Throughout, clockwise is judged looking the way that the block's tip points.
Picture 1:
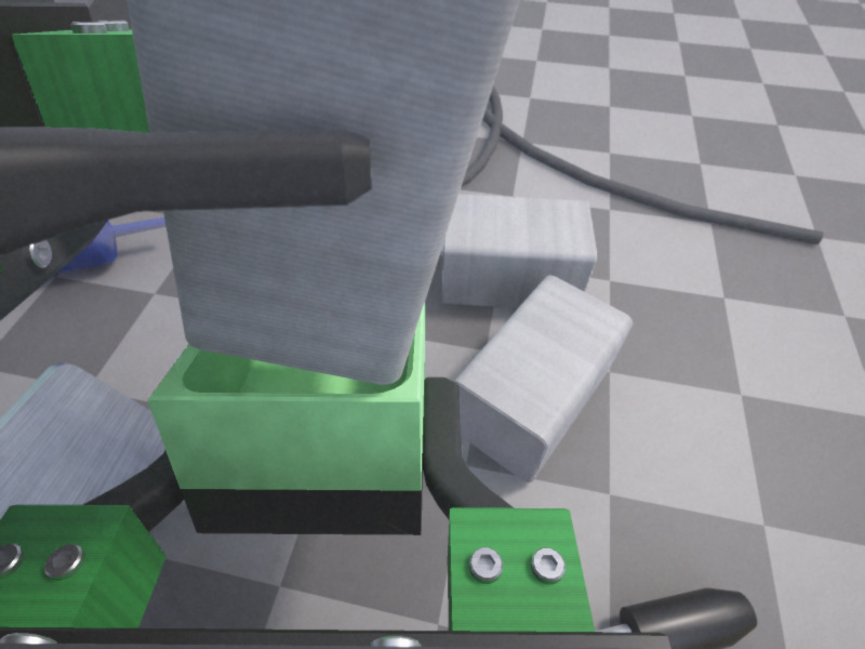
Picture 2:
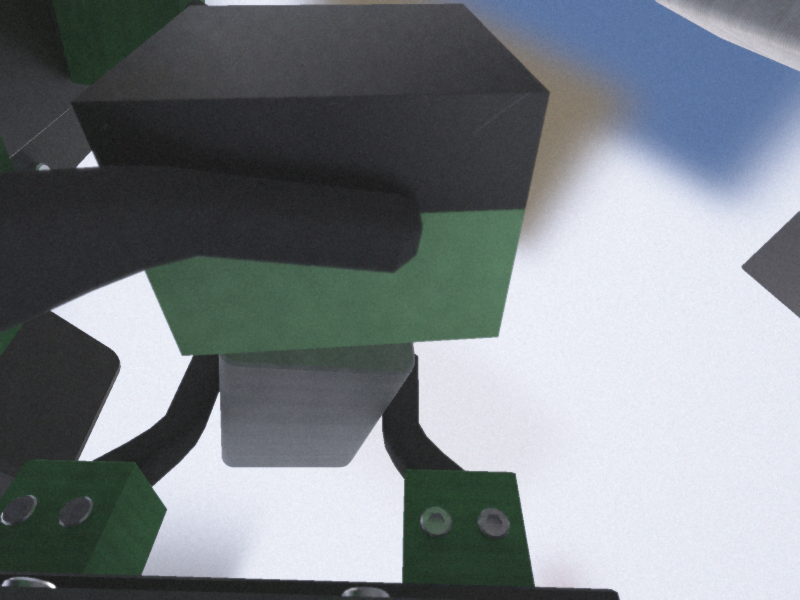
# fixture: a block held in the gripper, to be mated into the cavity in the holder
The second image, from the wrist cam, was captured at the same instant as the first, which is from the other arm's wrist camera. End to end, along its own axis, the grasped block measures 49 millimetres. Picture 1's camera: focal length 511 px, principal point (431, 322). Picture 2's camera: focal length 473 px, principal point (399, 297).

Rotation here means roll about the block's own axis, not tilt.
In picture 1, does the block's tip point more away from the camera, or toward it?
Away
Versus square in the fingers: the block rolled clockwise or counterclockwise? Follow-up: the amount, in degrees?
Clockwise, 6°
